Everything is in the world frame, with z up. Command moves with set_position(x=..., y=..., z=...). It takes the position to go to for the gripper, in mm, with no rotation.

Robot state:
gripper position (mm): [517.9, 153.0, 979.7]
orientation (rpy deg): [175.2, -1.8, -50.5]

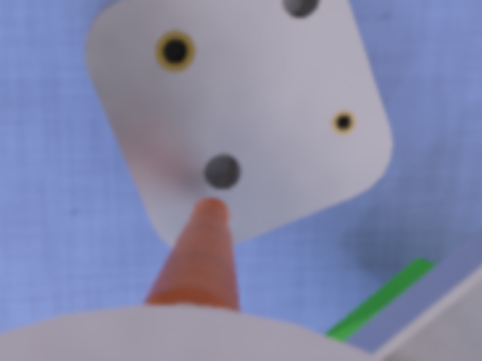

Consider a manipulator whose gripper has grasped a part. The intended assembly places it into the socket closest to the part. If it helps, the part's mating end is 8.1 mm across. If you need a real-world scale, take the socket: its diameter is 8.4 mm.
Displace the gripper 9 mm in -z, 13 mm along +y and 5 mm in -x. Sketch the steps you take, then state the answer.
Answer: Now at [517.9, 153.0, 979.7]
Move by [-5.0, 13.0, -9.0]
x: 517.9 - 5.0 = 512.9
y: 153.0 + 13.0 = 166.0
z: 979.7 - 9.0 = 970.7
Answer: set_position(x=512.9, y=166.0, z=970.7)
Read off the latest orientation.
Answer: [175.2, -1.8, -50.5]
